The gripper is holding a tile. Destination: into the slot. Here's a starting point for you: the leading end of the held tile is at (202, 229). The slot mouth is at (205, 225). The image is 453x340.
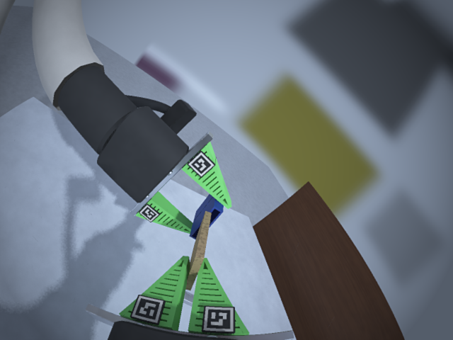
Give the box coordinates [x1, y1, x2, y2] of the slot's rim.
[191, 208, 220, 239]

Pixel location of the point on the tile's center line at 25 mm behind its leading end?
(198, 246)

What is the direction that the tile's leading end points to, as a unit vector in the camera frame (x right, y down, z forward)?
[0.02, -0.29, 0.96]

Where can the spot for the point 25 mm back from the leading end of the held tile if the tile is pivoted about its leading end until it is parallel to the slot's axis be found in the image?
(198, 247)

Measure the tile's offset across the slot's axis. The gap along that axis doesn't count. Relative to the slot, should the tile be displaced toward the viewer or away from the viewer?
Toward the viewer

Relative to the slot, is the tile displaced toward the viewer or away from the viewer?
Away from the viewer

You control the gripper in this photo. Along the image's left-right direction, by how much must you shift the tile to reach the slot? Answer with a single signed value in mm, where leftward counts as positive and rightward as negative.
-1.8 mm

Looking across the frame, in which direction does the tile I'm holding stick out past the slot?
To the left.

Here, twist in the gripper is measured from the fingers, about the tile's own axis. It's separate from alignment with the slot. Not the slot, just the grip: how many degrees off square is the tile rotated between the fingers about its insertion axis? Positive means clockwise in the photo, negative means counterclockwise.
16°

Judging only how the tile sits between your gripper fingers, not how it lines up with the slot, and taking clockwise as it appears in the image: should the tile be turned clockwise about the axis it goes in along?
No

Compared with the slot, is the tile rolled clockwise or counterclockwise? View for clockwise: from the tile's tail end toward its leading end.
Counterclockwise

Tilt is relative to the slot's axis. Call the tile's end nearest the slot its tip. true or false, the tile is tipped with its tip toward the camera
false

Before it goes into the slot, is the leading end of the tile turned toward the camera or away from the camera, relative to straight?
away

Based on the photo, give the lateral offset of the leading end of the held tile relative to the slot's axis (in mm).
4.0

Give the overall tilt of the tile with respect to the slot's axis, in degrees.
4
